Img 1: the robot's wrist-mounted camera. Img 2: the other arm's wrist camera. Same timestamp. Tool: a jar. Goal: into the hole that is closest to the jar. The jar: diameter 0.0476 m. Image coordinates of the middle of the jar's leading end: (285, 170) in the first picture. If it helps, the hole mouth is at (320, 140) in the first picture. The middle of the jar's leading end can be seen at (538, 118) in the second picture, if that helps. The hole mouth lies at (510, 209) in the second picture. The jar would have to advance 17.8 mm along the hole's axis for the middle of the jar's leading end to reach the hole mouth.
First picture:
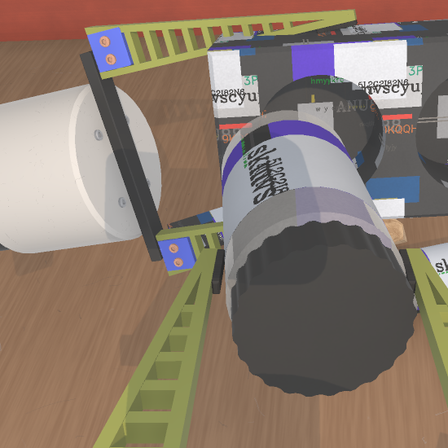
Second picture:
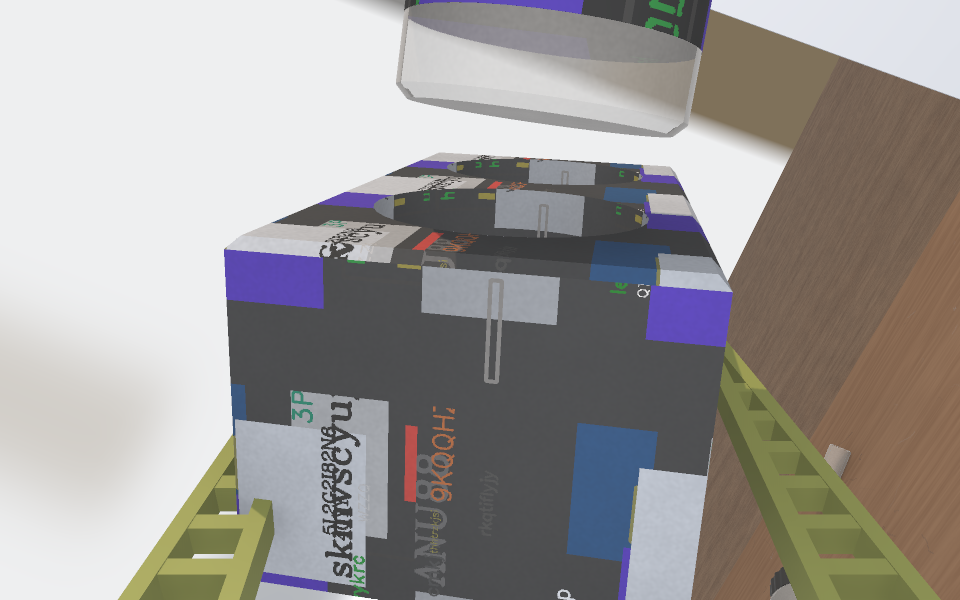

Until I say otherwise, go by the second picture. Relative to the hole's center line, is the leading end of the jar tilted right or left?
Left

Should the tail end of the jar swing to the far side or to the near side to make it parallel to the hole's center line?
Near side

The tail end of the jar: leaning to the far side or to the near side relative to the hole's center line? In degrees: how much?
6 deg to the far side

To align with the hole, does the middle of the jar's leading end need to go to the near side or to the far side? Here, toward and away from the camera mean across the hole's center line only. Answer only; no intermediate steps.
Far side
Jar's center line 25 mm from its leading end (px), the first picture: (292, 198)
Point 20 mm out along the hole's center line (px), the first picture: (322, 155)
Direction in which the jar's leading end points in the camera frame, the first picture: [-0.11, -0.48, 0.87]
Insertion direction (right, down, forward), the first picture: [0.01, -0.42, 0.91]
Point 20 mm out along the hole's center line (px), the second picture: (516, 99)
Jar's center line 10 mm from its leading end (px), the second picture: (548, 55)
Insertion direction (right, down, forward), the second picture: [-0.04, 0.96, 0.28]
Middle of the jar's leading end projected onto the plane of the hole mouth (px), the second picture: (532, 224)
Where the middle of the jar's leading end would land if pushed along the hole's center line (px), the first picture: (285, 156)

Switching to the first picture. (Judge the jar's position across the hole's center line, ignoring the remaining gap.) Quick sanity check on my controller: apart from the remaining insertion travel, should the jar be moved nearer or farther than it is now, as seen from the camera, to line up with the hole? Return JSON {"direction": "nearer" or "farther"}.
{"direction": "nearer"}

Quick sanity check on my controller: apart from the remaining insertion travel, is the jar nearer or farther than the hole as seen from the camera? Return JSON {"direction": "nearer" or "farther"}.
{"direction": "farther"}
